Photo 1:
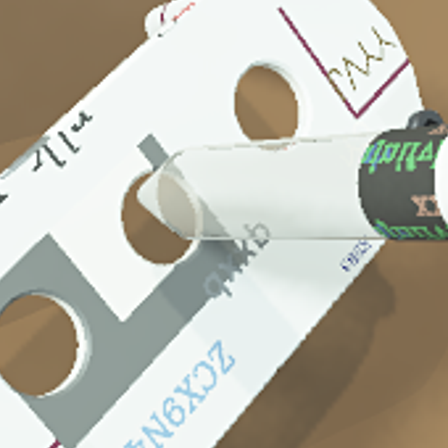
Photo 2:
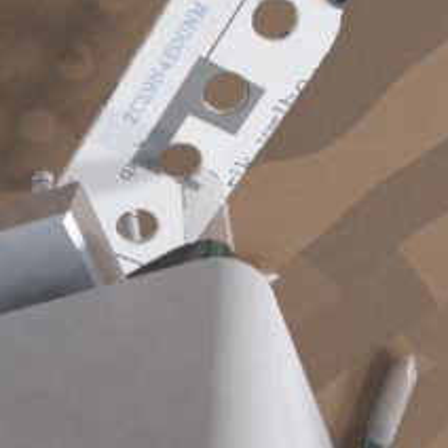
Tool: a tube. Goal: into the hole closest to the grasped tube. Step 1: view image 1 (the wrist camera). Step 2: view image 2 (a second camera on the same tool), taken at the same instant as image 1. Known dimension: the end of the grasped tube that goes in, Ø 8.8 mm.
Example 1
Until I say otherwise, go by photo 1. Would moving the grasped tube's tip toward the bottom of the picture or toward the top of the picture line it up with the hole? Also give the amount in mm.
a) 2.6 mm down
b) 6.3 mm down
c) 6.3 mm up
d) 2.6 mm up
a
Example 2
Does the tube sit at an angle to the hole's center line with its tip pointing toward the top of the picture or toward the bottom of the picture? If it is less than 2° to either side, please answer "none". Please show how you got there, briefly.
Tip at (146, 195)
30 mm back along its center line: (357, 186)
If it were straight, that would be at (334, 149)
The difference has a component of 41.4 px toward the bottom of the picture
At about 12.28 px/mm, that's 41.4 / 12.28 = 3.4 mm
Its back end leans asin(3.4 / 30) = 7° that way, so its tip points toward the top of the picture
Answer: up
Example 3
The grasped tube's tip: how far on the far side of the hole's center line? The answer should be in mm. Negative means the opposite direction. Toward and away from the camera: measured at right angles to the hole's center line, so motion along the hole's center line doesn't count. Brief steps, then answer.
Photo 1: tip at (146, 195), hole at (165, 217)
Photo 2: tip at (200, 170), hole at (179, 162)
Let g be the gap along the axis, d the offset away from photo 1's camera, and s the offset downward in photo 1
s ≈ -2.6 mm
In photo 1 it looks -1.3 mm out along the axis: 0.53 g + 0.85 d + 0.01 s = -1.3
In photo 2 it looks 3.9 mm across the axis (right is positive): -0.95 d - 0.3 s = 3.9
Solving: g = 2.9 mm, d = -3.3 mm
Answer: -3.3
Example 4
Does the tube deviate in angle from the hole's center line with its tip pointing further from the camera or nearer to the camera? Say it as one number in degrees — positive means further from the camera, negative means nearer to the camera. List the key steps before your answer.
Tip at (146, 195)
30 mm back along its center line: (357, 186)
If it were straight, that would be at (334, 149)
The difference has a component of 16.7 px further from the camera
At about 9.53 px/mm, that's 16.7 / 9.53 = 1.8 mm
Its back end leans asin(1.8 / 30) = 3° that way, so its tip points nearer to the camera
Answer: -3
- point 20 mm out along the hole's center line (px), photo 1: (280, 192)
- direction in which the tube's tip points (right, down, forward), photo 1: [-0.65, 0.03, 0.76]
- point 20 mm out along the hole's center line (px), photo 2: (193, 214)
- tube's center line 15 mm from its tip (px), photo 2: (204, 205)
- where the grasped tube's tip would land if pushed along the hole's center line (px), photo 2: (198, 163)
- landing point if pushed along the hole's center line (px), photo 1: (132, 198)
